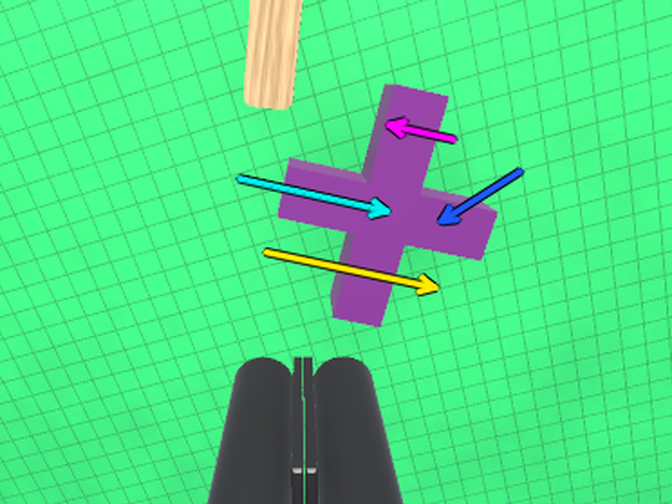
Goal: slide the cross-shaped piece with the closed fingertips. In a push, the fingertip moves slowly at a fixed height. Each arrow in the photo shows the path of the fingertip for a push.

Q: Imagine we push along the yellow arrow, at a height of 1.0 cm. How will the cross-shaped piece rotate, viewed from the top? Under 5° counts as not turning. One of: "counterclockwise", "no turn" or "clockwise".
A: counterclockwise
